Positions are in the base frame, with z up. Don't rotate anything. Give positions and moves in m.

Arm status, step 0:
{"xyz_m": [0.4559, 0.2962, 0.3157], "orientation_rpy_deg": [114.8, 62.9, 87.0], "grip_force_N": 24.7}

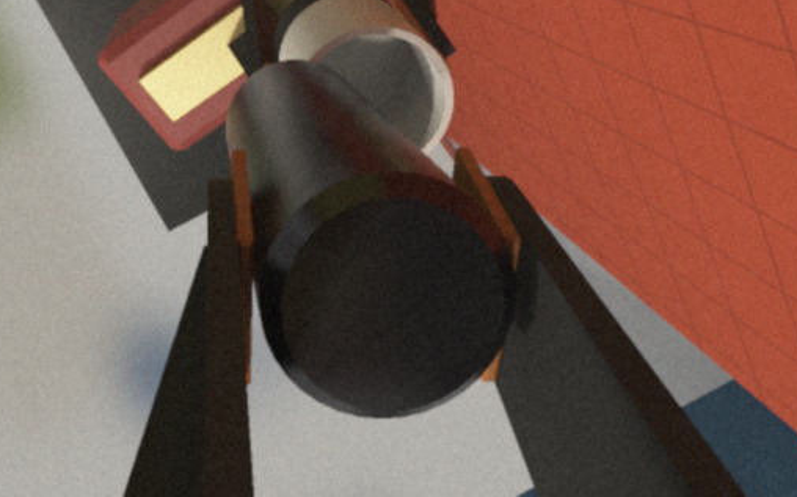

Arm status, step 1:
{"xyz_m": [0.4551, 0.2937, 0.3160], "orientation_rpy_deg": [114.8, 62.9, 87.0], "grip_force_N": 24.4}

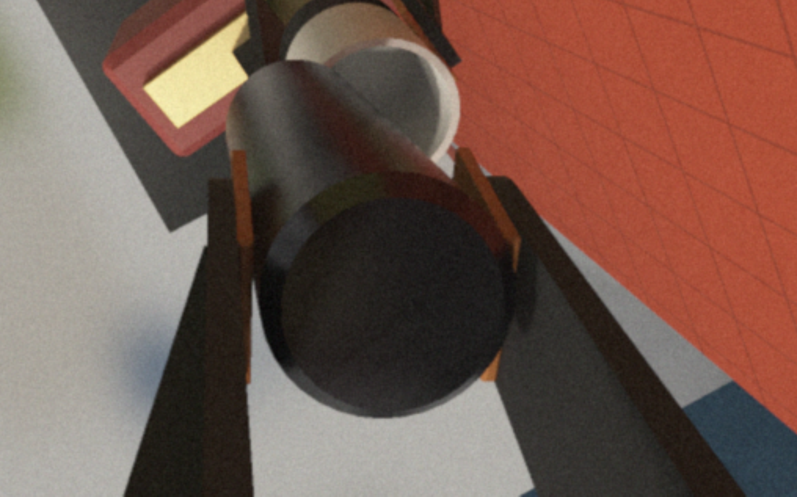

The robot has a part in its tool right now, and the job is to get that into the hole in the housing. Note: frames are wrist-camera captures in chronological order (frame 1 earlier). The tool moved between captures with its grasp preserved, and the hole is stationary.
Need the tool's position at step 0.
[0.4559, 0.2962, 0.3157]
